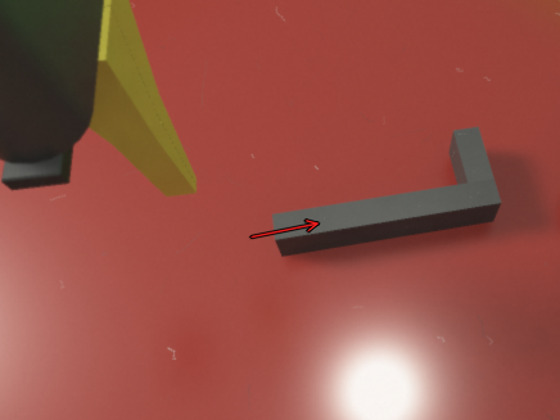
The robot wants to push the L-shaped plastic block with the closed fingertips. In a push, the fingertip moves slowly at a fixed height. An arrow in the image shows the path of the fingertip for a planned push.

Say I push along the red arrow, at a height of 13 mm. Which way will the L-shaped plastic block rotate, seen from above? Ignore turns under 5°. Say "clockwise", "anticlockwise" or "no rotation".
no rotation
